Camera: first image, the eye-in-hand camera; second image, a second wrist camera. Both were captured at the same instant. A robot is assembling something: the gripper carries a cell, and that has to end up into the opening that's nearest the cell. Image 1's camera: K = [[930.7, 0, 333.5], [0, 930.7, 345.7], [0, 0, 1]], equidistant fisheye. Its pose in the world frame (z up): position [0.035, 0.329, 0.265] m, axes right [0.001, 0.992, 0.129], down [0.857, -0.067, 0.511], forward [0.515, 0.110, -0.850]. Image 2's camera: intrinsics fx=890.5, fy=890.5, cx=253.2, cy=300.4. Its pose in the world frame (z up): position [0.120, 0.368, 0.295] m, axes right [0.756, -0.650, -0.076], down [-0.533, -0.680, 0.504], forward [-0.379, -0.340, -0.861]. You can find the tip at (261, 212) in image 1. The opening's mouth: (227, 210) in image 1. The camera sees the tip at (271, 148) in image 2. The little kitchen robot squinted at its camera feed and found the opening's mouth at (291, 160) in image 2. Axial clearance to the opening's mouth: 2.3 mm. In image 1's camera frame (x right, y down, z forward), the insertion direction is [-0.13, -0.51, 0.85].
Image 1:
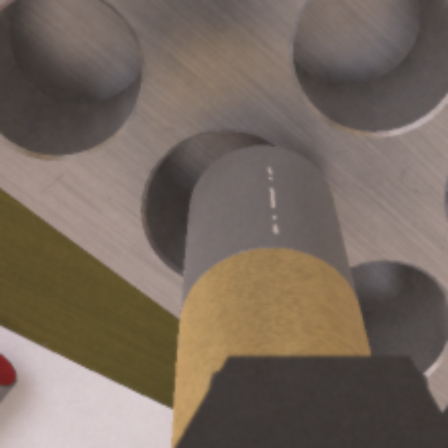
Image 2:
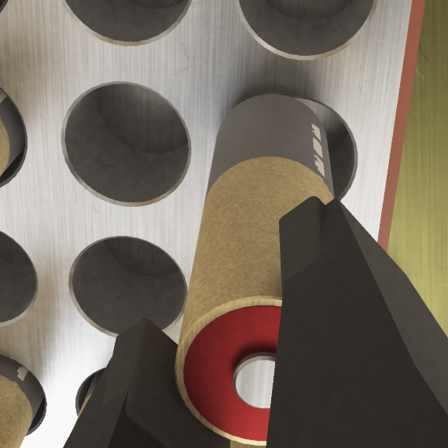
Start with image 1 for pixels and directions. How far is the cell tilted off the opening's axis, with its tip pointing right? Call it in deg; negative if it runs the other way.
2
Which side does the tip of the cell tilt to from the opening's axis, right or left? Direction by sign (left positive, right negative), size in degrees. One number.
-2
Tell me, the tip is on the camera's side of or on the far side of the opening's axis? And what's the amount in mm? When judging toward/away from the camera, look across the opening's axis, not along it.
Camera's side, 0.2 mm
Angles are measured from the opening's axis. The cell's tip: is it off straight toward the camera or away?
Toward, by 2°.
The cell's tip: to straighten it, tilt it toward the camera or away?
Away, by 2°.
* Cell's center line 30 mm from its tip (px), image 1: (271, 341)
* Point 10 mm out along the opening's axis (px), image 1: (229, 242)
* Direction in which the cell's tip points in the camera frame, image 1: [-0.10, -0.55, 0.83]
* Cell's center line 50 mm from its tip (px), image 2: (267, 301)
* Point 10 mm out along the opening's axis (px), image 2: (288, 183)
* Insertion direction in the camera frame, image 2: [0.08, -0.50, 0.86]
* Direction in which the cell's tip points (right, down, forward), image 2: [0.03, -0.50, 0.86]
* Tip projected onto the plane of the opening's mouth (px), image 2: (272, 143)
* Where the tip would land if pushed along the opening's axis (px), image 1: (260, 205)
